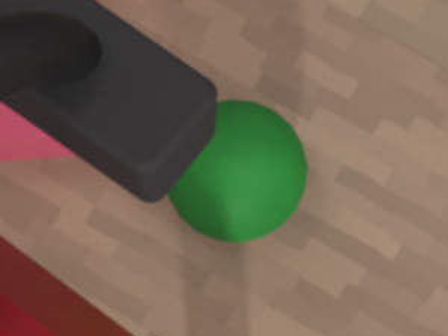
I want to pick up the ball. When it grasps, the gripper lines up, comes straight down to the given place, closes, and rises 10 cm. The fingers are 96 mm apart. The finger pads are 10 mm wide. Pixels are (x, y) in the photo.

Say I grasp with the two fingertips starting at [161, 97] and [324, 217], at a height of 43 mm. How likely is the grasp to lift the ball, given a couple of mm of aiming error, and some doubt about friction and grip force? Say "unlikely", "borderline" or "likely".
borderline
